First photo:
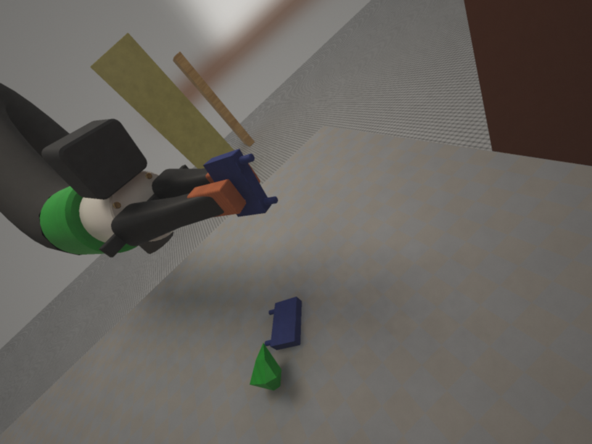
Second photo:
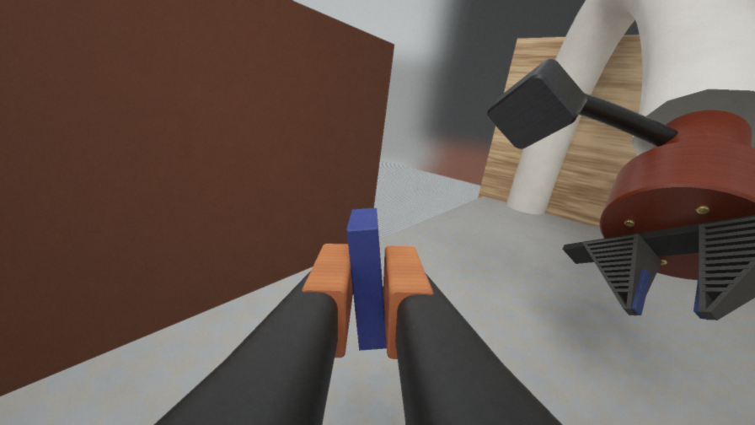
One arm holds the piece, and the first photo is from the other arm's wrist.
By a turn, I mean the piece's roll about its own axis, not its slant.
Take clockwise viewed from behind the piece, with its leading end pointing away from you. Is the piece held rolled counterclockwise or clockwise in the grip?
counterclockwise
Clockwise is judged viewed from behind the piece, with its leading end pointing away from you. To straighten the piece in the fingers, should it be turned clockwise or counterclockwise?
clockwise
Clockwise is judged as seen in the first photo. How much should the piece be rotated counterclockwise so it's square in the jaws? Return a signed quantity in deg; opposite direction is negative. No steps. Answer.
6.2
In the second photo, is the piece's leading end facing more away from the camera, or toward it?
away
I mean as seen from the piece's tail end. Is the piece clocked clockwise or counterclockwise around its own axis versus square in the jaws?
counterclockwise
